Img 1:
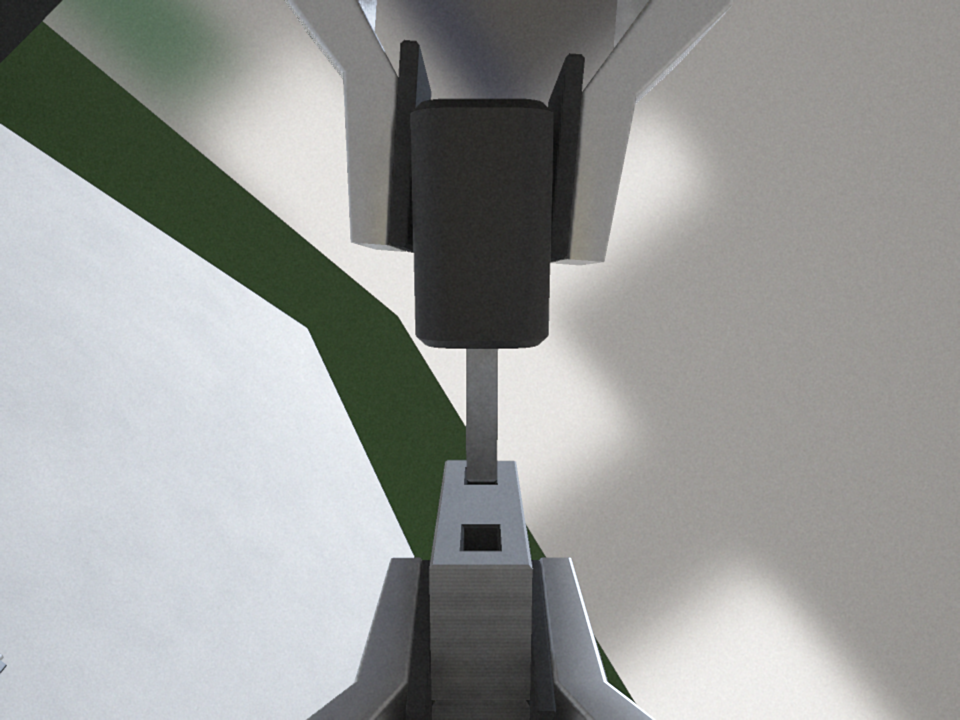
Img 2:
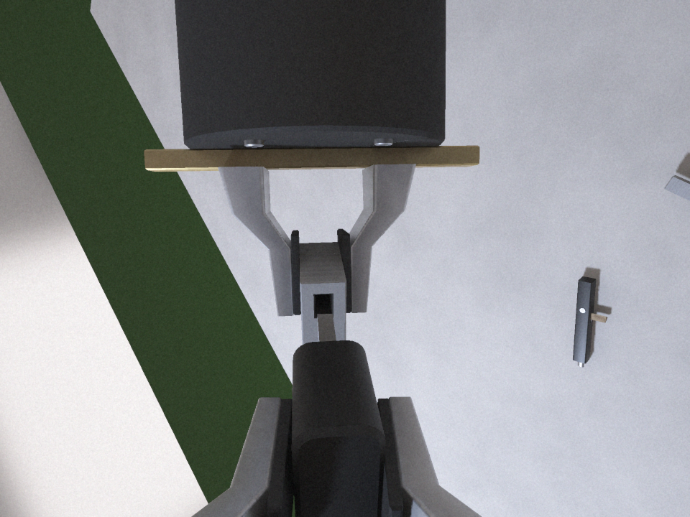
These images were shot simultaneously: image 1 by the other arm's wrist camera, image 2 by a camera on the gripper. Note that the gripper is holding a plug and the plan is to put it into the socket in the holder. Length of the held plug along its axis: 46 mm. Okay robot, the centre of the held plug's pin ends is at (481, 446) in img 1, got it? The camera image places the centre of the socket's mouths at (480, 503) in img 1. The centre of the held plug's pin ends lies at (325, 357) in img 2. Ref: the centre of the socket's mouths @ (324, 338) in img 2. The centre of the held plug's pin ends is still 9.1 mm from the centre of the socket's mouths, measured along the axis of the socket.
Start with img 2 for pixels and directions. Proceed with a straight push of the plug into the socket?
Yes. It's lined up and straight, so push it straight in.
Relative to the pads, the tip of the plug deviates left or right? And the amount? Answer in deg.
left, 4 degrees
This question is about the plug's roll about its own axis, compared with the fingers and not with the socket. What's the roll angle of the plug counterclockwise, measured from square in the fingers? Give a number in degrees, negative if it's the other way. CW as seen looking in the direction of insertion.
0
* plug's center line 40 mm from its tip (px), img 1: (481, 169)
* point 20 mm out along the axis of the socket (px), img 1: (480, 375)
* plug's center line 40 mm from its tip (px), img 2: (336, 480)
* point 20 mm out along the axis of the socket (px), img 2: (328, 383)
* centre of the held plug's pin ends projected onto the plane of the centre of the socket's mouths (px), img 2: (323, 338)
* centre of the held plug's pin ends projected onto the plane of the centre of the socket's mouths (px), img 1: (481, 503)
